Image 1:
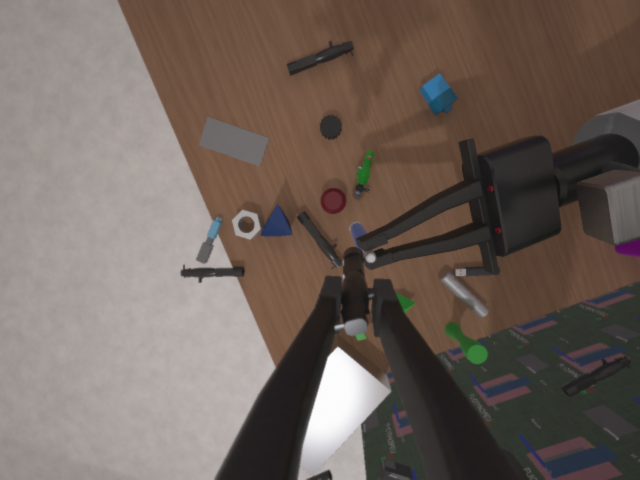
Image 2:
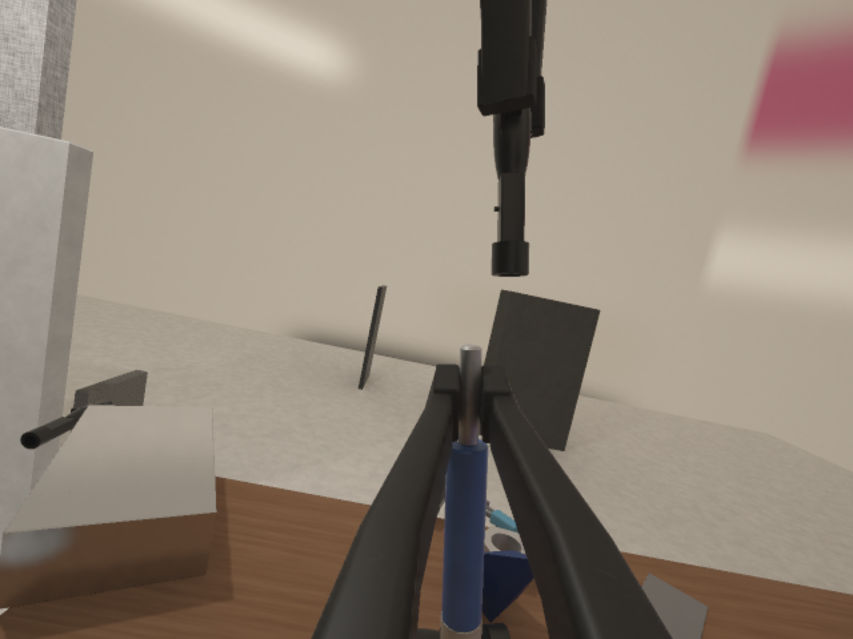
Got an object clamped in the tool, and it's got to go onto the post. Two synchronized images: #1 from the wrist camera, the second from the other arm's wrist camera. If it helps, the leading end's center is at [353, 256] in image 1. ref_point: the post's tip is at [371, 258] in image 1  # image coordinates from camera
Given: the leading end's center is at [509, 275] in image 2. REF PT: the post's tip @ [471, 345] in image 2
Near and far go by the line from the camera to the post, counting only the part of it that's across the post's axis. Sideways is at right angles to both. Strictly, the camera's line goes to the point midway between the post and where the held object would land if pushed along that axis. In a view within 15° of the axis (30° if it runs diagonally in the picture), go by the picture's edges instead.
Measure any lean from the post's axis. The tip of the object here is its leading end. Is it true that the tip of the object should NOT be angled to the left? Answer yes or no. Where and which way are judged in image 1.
no

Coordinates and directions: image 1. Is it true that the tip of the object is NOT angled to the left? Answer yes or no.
yes

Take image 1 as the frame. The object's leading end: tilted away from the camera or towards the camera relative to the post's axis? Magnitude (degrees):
towards, 1 deg

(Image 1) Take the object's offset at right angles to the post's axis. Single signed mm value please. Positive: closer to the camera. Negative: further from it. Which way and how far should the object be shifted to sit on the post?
-14.4

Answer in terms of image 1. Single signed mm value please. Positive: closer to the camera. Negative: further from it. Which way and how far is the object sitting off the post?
14.4

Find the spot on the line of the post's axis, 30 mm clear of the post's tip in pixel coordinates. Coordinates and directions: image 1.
[378, 273]

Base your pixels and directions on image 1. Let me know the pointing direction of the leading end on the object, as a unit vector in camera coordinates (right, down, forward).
[0.09, -0.29, 0.95]

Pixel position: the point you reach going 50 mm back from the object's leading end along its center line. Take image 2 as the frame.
[511, 134]

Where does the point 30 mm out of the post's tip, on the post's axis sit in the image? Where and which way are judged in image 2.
[474, 255]

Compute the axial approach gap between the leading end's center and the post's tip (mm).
24.0 mm

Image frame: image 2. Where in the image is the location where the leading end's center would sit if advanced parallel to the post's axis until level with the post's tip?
[507, 341]

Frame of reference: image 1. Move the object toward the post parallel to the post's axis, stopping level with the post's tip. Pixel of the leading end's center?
[350, 246]
